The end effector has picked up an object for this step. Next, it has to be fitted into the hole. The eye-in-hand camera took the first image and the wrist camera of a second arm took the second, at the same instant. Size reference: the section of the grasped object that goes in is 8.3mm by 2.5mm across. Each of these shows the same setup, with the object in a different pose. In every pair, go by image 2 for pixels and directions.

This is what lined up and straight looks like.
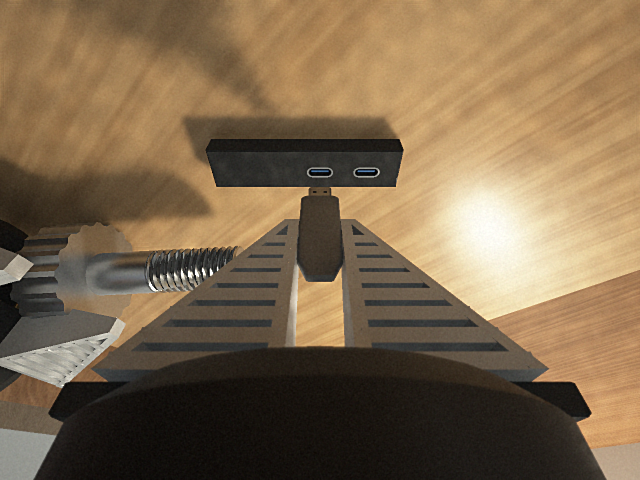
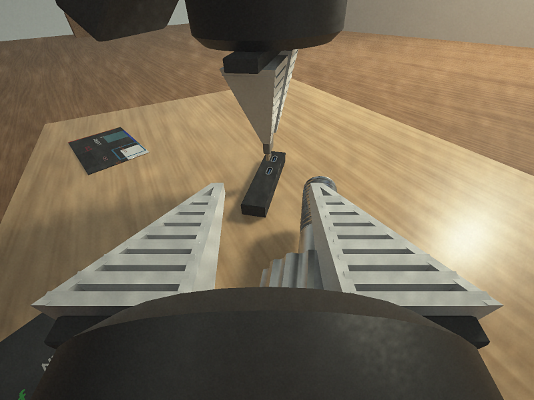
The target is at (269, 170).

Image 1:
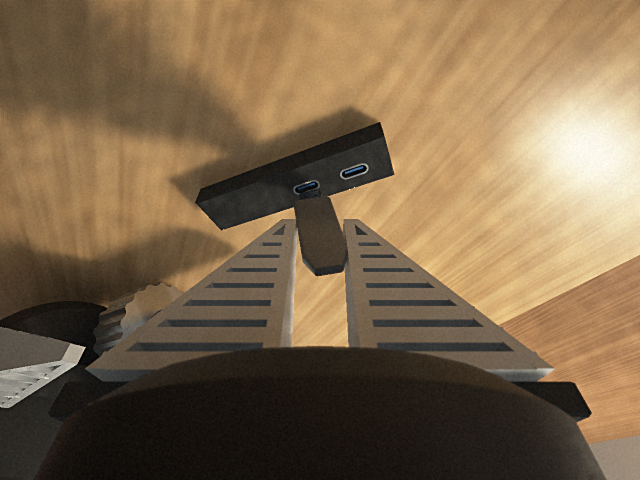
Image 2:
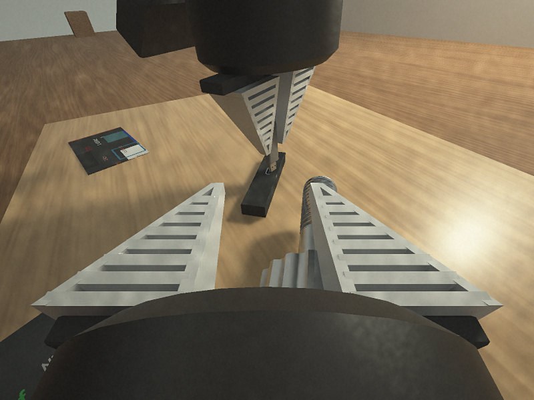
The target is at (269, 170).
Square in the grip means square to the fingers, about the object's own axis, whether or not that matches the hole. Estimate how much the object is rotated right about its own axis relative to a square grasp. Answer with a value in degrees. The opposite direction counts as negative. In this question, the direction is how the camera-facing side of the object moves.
4
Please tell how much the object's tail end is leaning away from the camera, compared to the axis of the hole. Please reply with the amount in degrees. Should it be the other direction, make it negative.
12
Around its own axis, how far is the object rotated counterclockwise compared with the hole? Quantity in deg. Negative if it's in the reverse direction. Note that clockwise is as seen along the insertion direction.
-19
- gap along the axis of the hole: 0.8 mm

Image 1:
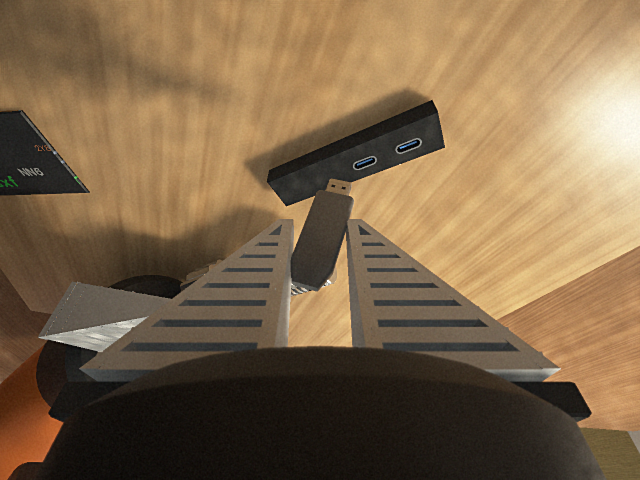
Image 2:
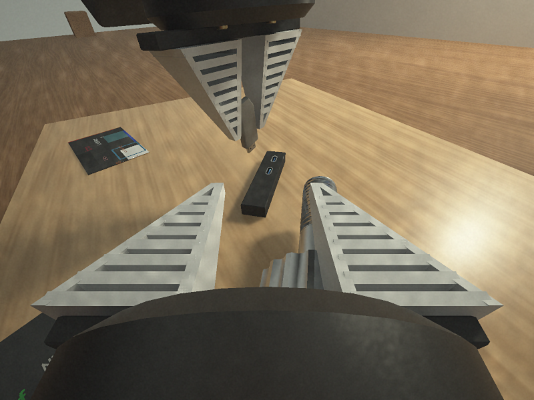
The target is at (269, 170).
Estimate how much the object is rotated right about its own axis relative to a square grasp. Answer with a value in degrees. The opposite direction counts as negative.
2
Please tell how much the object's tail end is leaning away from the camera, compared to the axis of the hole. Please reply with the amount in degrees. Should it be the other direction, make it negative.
-19
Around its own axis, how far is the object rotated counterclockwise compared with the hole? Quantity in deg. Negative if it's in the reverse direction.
-26
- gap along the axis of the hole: 21.1 mm

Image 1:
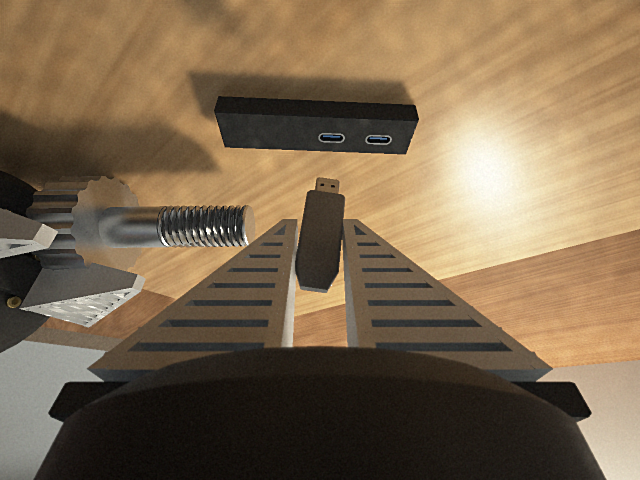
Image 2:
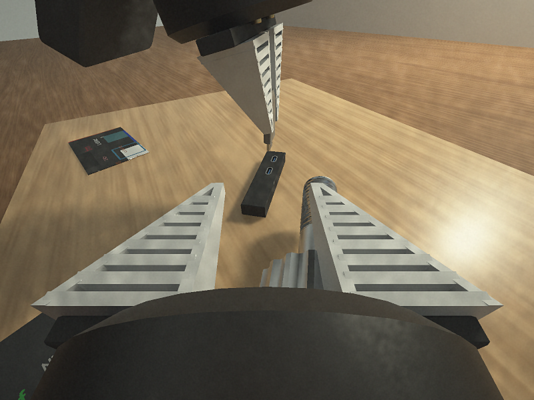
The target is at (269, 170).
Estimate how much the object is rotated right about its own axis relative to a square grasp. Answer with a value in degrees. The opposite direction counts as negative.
-5
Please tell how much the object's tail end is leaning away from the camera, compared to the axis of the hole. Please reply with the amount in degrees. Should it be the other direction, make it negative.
-6
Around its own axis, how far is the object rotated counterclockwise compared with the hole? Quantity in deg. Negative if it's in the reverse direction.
-3
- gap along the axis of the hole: 20.7 mm

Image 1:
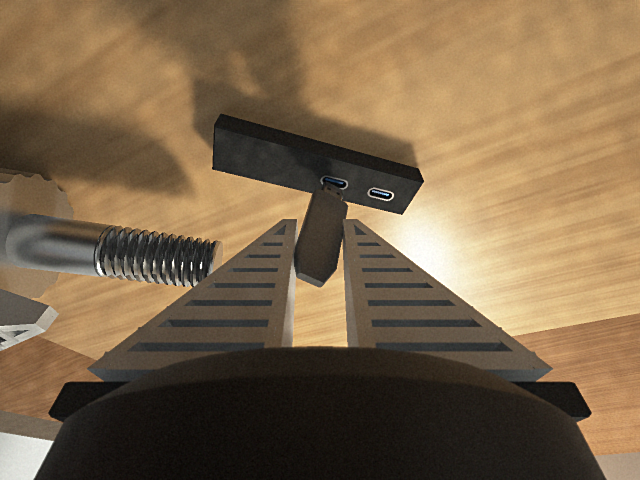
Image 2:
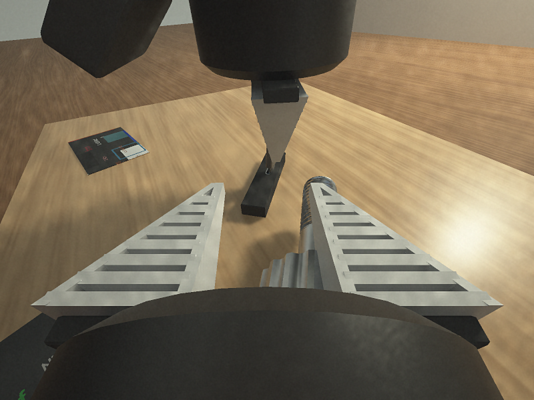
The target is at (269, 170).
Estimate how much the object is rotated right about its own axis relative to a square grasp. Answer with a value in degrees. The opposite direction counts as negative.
-27
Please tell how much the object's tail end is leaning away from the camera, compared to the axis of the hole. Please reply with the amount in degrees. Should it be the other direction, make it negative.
-11
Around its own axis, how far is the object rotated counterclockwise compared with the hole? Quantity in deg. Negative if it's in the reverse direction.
-11
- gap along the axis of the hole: 0.7 mm

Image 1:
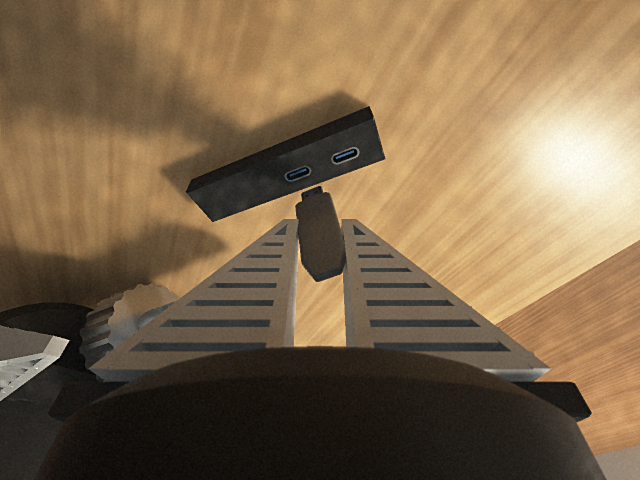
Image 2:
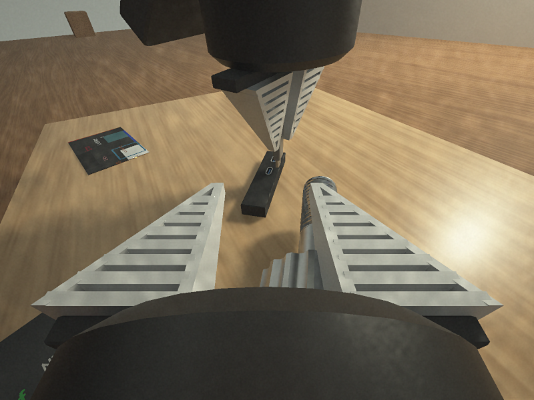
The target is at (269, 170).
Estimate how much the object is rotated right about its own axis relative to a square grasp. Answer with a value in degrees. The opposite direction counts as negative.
21
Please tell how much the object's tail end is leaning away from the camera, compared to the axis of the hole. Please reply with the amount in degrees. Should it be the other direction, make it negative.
5
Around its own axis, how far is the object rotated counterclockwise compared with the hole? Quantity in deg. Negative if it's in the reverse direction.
-1
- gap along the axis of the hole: 4.0 mm
